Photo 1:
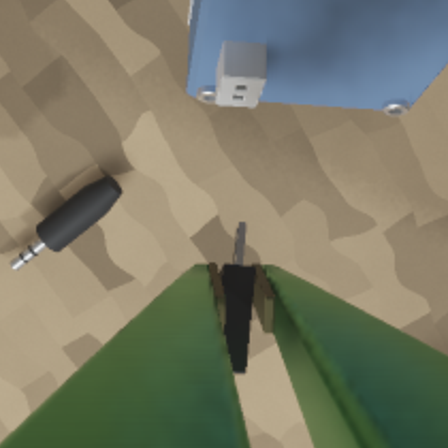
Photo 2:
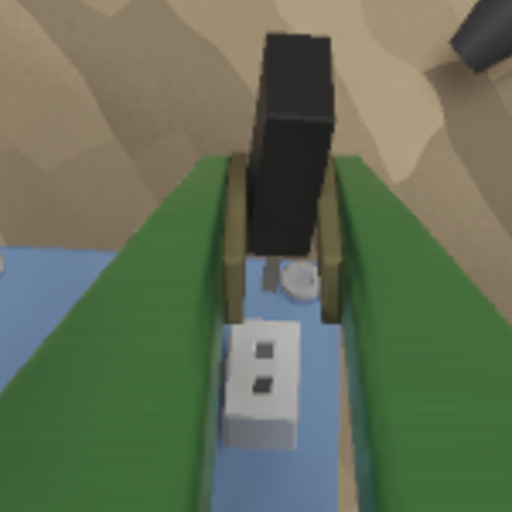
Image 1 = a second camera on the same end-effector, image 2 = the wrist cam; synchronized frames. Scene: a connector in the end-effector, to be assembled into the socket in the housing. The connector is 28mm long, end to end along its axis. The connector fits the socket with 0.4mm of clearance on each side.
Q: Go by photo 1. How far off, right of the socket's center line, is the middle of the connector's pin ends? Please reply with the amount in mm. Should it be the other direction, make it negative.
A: 1
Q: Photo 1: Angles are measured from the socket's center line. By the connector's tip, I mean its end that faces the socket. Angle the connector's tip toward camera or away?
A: away
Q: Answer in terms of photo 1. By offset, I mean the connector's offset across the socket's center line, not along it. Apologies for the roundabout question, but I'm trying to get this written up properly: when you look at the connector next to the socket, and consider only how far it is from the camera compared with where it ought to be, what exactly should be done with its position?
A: Move it farther from the camera
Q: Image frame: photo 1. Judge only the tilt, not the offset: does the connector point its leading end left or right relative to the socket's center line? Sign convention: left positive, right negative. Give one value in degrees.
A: -4
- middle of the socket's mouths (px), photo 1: (239, 93)
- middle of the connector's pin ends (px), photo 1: (241, 225)
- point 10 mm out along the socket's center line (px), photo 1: (238, 136)
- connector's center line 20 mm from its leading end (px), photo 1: (231, 328)
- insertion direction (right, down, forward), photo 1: [0.04, -0.94, 0.33]
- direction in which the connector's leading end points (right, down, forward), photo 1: [0.11, -0.96, 0.26]
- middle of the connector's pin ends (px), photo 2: (268, 267)
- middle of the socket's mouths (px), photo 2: (263, 366)
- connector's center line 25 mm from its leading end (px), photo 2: (295, 99)
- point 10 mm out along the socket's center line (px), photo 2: (266, 326)
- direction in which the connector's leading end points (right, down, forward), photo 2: [-0.10, 0.67, 0.73]
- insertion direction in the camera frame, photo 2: [-0.04, 0.62, 0.78]
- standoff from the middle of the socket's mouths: 31 mm
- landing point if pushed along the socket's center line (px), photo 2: (259, 404)
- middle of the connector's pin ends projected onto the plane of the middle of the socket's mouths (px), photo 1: (244, 83)
